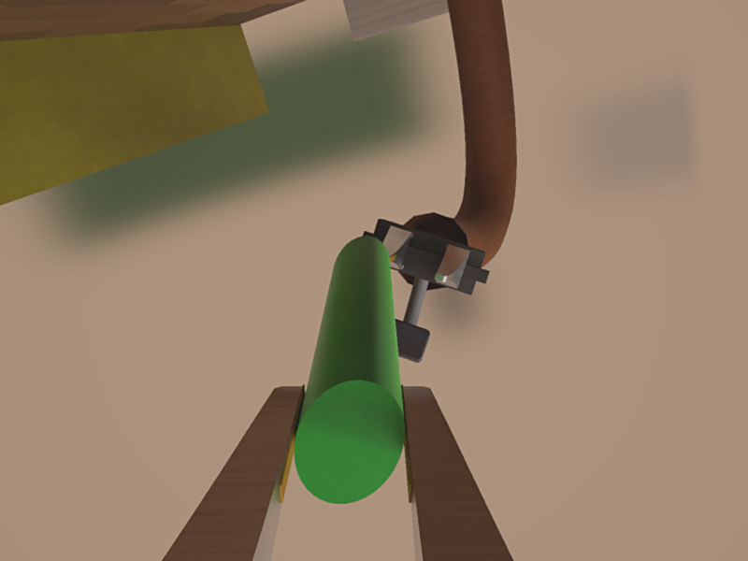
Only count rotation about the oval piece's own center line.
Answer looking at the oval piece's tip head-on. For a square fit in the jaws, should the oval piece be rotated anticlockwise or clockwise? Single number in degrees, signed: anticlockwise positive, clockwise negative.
-17

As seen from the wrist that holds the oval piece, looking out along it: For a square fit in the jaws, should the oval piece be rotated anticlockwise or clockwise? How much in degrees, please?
Anticlockwise, 17°

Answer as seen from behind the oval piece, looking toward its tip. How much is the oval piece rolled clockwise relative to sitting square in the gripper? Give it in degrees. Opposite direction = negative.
17

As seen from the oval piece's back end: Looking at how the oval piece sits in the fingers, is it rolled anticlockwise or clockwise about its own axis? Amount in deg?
Clockwise, 17°
